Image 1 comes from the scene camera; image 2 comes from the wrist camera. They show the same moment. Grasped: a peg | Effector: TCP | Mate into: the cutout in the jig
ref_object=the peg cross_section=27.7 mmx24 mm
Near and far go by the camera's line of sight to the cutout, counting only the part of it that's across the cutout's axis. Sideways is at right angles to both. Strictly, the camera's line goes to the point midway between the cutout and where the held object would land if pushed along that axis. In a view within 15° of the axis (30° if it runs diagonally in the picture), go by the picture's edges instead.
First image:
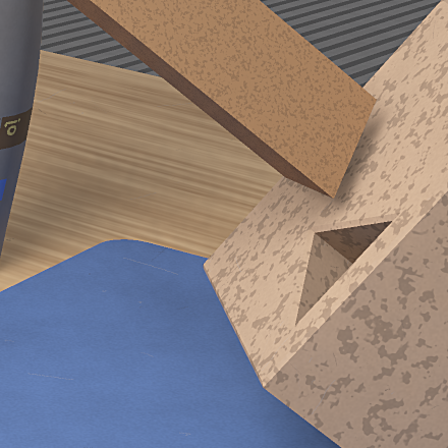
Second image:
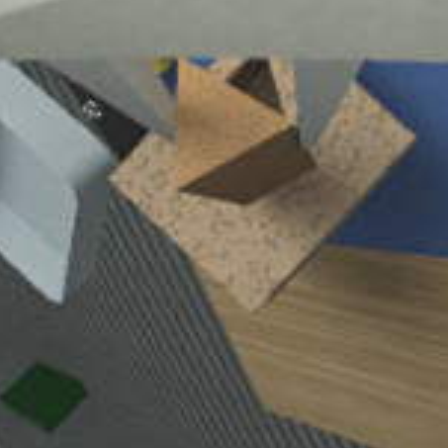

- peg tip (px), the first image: x=331, y=158
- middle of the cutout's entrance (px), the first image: x=330, y=258
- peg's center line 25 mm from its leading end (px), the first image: x=248, y=90
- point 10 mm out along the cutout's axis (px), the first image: x=296, y=230
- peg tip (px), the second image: x=270, y=165
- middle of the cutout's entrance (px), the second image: x=251, y=91
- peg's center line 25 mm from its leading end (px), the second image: x=262, y=159
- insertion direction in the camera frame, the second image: [0.04, -0.03, 1.00]
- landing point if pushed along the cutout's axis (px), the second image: x=271, y=166
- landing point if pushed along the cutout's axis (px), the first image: x=349, y=173
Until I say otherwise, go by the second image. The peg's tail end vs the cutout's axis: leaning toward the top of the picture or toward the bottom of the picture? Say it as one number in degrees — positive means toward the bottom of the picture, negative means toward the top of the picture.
-1
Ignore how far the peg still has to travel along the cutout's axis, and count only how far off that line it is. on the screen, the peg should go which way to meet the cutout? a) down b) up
b
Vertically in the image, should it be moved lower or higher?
Higher
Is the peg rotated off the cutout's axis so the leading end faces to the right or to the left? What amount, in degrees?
right, 1 degree
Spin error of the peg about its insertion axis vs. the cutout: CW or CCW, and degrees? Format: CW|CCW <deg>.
CCW 42
